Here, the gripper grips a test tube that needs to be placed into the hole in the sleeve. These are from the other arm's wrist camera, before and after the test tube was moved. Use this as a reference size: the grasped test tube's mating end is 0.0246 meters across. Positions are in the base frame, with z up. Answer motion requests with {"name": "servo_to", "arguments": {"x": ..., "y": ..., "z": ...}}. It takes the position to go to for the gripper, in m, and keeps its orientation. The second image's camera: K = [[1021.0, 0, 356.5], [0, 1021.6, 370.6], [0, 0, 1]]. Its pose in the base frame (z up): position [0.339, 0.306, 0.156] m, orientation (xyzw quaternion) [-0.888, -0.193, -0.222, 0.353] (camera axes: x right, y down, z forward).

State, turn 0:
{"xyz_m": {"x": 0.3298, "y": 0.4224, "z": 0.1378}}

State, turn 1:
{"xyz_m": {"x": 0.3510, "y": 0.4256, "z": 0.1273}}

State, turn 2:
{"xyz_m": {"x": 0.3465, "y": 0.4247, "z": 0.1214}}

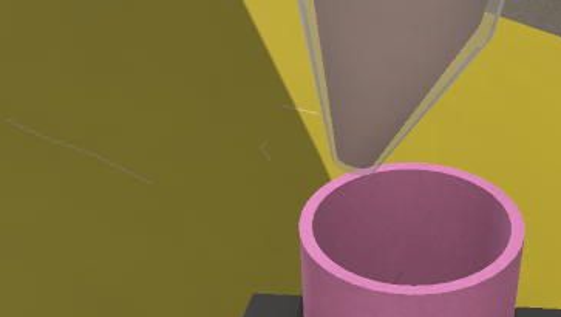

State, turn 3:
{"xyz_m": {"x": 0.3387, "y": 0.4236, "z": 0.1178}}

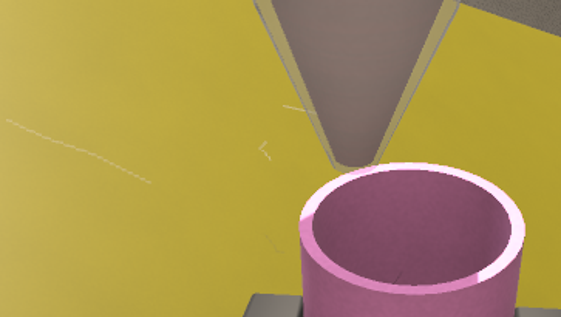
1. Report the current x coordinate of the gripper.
0.3387
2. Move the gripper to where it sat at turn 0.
{"name": "servo_to", "arguments": {"x": 0.3298, "y": 0.4224, "z": 0.1378}}
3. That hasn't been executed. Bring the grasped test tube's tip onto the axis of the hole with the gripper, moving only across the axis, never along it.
{"name": "servo_to", "arguments": {"x": 0.3459, "y": 0.4184, "z": 0.1225}}
